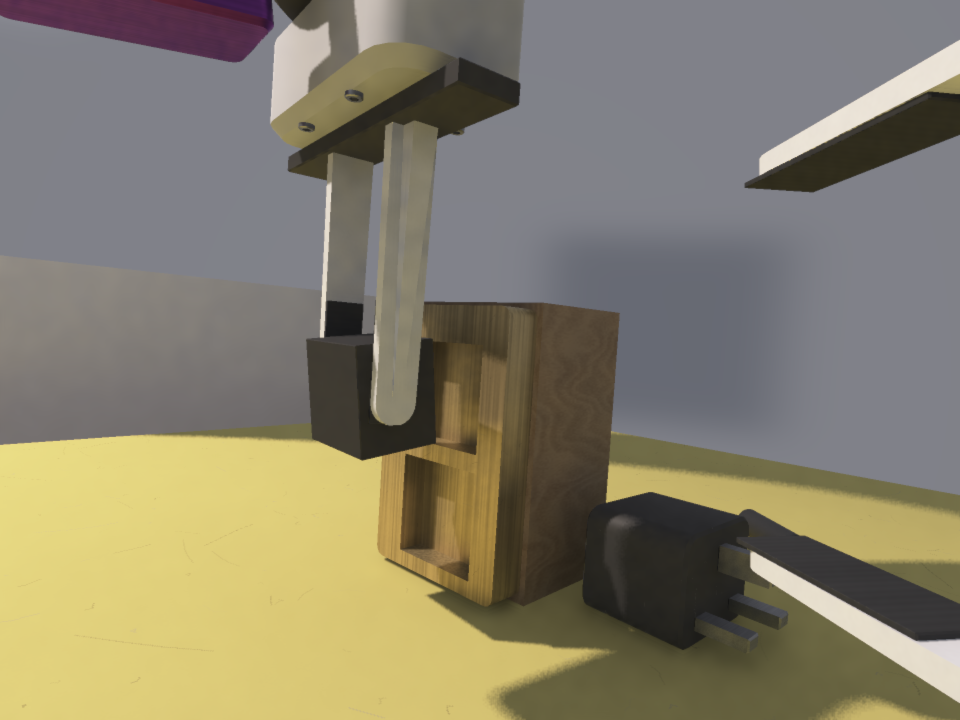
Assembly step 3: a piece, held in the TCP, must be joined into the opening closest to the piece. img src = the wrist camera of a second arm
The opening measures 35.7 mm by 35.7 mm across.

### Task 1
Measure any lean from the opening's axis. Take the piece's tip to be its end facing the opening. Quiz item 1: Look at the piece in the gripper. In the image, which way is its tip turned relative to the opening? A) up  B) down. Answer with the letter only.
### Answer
A
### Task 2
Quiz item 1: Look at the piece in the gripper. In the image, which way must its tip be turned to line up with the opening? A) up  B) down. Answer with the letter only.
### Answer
B
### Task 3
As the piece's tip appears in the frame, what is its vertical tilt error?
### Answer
Tip tilted up
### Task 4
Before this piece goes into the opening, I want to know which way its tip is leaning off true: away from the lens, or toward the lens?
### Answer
Toward the lens
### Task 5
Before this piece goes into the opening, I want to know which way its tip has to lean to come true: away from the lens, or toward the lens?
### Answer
Away from the lens
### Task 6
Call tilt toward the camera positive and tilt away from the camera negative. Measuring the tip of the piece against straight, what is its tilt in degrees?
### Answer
+7°
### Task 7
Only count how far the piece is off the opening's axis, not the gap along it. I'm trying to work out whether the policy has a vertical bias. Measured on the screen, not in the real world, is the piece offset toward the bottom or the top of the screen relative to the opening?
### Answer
Top
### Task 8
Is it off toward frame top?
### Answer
Yes
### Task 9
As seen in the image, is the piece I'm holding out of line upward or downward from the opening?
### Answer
upward
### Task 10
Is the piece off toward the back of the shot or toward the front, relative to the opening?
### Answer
Toward the back
